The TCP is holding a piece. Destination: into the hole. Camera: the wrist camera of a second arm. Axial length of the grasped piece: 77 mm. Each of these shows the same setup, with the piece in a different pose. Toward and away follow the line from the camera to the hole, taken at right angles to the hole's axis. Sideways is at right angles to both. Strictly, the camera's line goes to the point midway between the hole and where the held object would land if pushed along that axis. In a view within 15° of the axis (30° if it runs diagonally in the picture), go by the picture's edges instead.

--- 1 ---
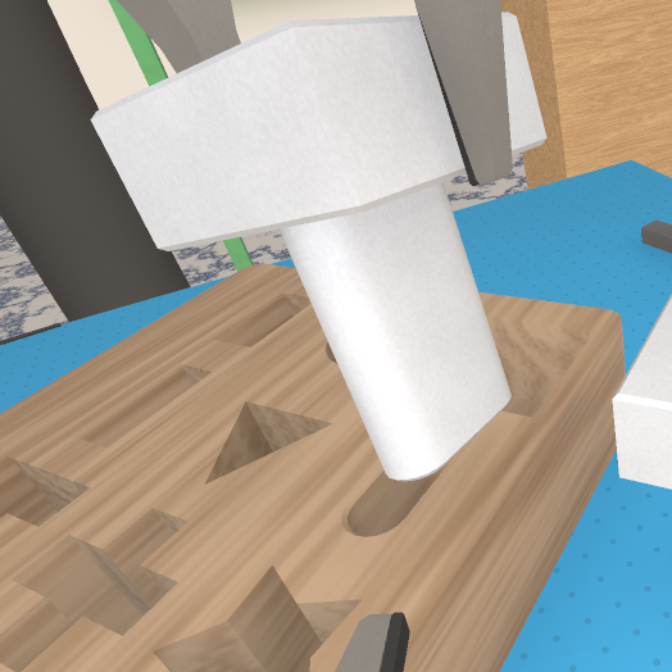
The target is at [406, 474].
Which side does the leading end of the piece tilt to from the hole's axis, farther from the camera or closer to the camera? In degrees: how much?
Closer, 15°

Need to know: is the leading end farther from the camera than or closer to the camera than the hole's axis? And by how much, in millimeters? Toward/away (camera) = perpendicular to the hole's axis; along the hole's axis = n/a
Closer, 13.6 mm

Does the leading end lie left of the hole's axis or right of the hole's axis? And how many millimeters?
Right, 13.4 mm

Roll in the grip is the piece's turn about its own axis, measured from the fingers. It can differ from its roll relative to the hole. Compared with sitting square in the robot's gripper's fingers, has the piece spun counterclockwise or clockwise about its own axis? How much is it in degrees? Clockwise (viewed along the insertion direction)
Counterclockwise, 4°
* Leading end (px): [454, 434]

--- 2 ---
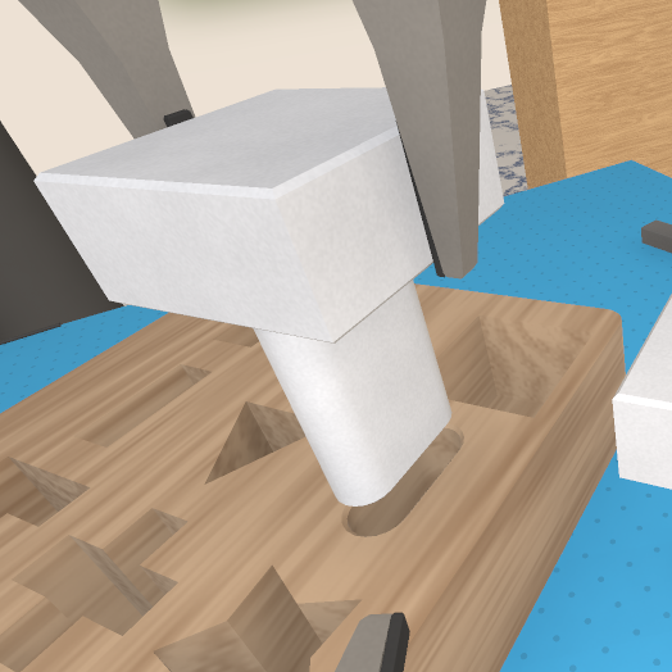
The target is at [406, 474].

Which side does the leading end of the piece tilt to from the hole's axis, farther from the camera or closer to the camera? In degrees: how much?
0°

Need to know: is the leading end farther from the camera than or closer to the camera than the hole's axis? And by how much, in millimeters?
0.0 mm

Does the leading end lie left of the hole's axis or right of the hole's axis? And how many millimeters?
0.0 mm

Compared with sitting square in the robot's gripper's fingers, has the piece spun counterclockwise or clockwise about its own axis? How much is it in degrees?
0°
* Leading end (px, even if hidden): [398, 452]

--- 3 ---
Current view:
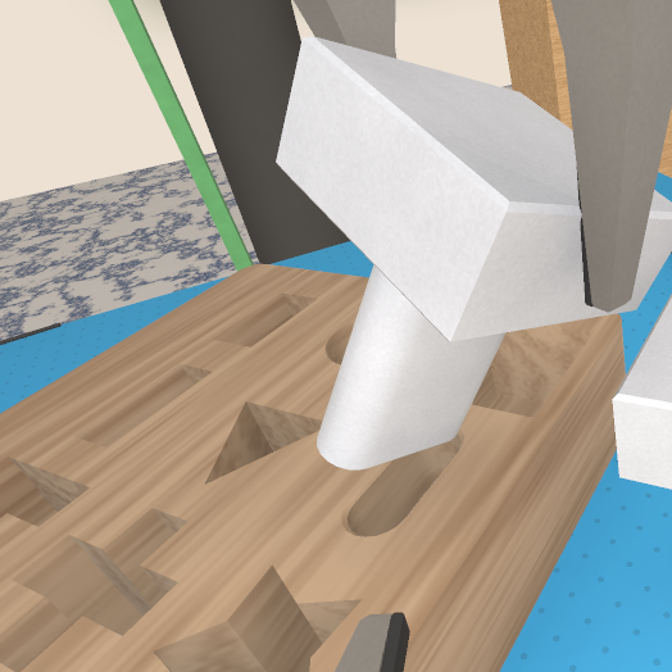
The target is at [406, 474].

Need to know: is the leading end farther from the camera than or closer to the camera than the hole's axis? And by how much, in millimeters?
Farther, 0.1 mm

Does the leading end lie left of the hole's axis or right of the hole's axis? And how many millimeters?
Left, 0.1 mm

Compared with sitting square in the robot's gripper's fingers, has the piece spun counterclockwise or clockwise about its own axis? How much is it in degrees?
Counterclockwise, 9°
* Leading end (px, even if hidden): [391, 436]

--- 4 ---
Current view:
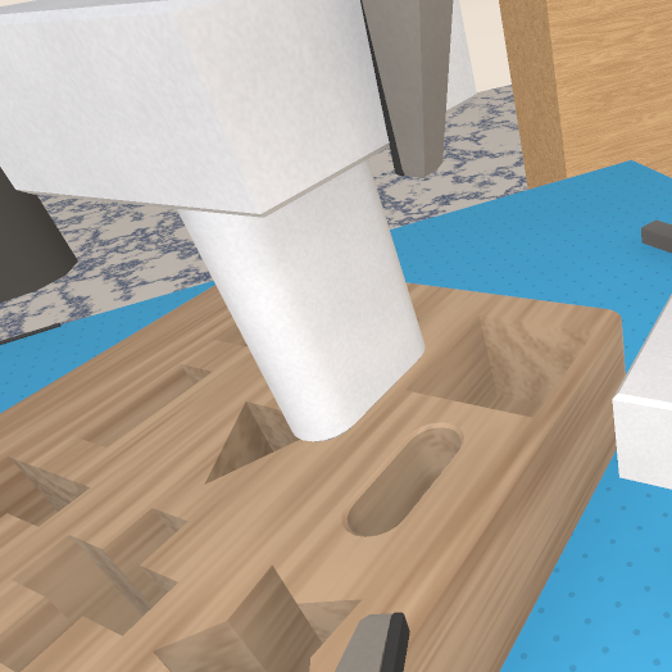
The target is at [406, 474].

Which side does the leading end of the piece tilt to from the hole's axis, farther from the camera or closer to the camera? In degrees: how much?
Farther, 1°

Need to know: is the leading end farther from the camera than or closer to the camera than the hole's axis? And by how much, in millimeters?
Closer, 1.3 mm

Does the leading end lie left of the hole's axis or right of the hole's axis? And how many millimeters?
Left, 1.8 mm

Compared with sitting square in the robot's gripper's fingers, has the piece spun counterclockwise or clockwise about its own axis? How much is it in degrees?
0°
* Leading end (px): [364, 387]

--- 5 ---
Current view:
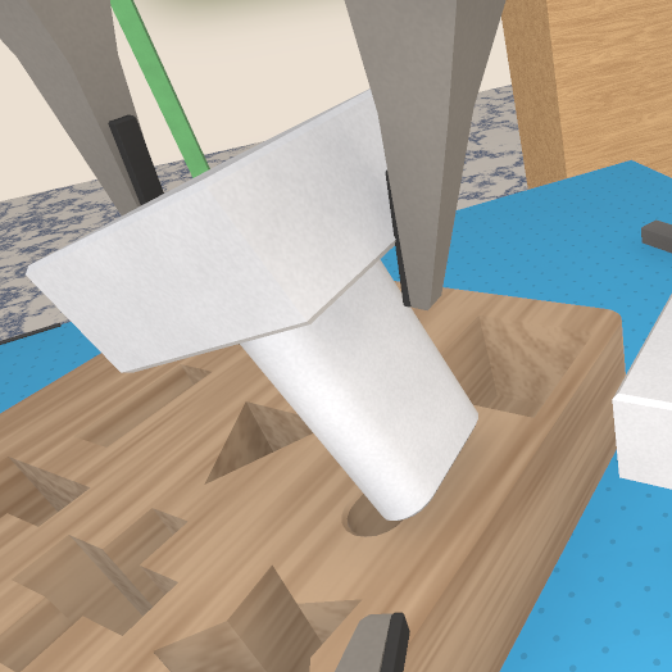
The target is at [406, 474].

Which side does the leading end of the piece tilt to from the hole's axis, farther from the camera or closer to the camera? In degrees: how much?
Closer, 11°

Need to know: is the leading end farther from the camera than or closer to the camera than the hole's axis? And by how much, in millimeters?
Closer, 5.5 mm

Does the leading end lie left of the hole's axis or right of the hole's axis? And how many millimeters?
Right, 7.4 mm

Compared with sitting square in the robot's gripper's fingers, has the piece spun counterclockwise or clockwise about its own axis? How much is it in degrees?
0°
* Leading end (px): [435, 463]

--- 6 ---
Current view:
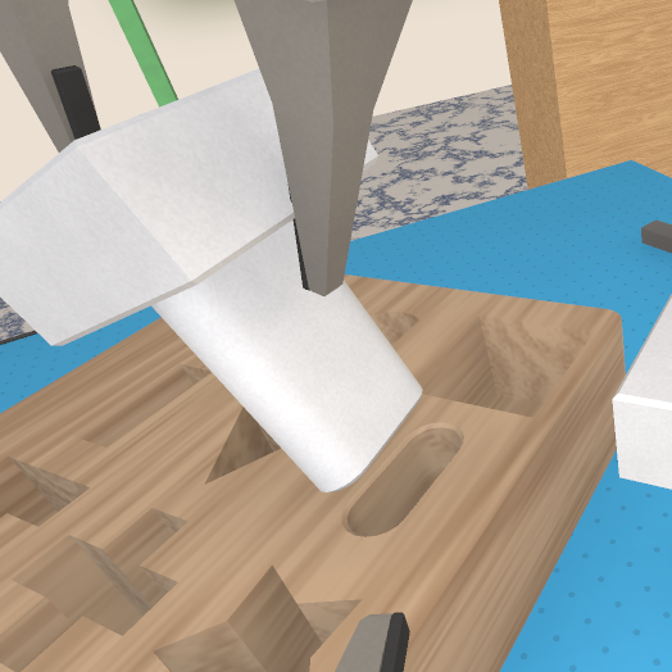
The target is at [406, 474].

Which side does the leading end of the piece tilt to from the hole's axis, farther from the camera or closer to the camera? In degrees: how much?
Closer, 14°

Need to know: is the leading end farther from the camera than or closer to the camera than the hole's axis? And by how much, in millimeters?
Farther, 4.7 mm

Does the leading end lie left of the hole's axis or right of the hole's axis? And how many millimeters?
Left, 3.5 mm

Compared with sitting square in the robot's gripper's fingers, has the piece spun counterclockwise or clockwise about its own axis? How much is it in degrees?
Counterclockwise, 7°
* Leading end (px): [376, 438]

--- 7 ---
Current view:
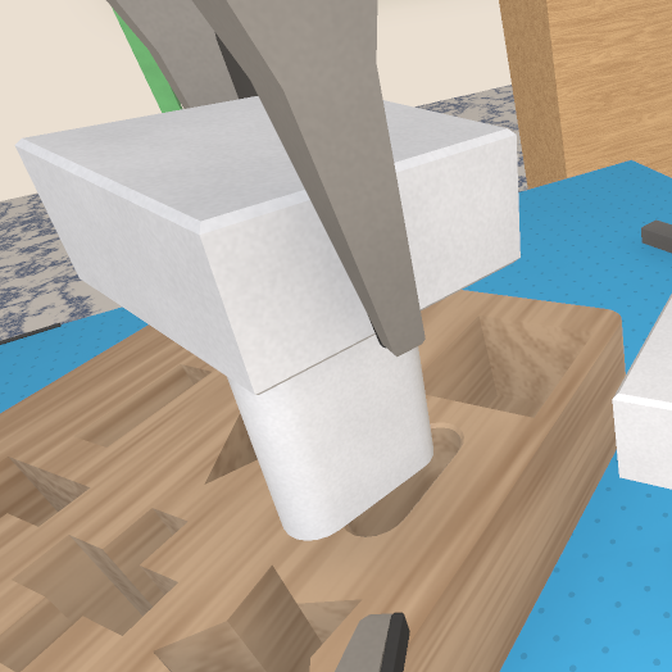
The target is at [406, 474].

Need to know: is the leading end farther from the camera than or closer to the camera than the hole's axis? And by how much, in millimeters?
Closer, 9.0 mm

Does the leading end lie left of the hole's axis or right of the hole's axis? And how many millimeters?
Left, 9.9 mm

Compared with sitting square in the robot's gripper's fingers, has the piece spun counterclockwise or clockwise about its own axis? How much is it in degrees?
Counterclockwise, 16°
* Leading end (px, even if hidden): [363, 486]

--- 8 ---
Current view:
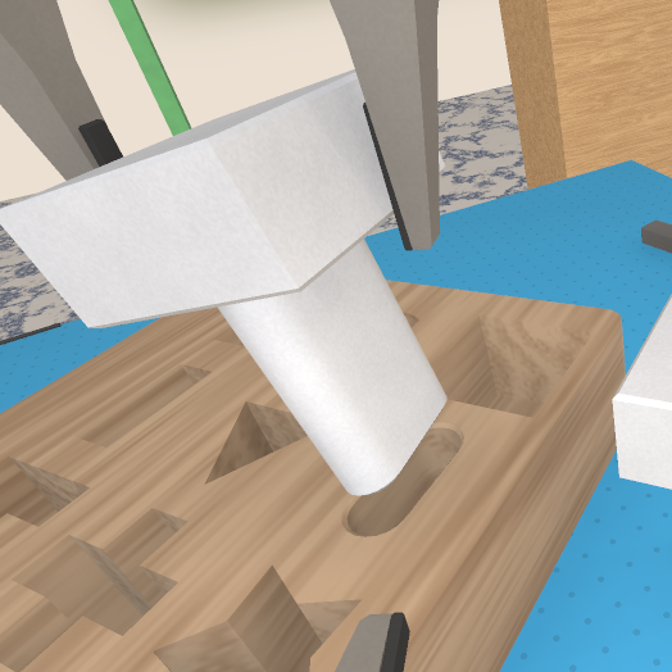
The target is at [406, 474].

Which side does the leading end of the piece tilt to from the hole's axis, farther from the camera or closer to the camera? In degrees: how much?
Closer, 8°

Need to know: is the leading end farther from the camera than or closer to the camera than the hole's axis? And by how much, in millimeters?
Farther, 1.5 mm

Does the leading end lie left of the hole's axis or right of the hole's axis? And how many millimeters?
Right, 1.6 mm

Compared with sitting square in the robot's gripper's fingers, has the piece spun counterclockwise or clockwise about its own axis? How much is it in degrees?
Clockwise, 8°
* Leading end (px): [401, 441]
